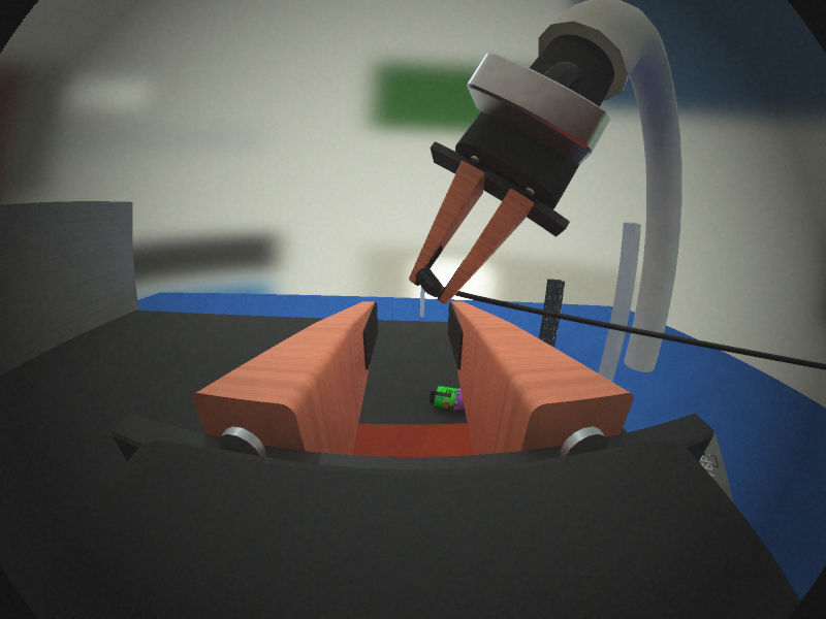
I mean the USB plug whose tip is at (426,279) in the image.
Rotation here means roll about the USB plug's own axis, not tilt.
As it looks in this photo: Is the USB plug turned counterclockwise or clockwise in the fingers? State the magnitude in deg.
18° clockwise
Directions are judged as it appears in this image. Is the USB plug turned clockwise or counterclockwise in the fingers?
clockwise
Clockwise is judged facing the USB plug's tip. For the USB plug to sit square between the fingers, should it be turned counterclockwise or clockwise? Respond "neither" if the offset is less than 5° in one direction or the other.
counterclockwise
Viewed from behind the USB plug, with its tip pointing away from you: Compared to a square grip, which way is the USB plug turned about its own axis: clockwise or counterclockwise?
counterclockwise
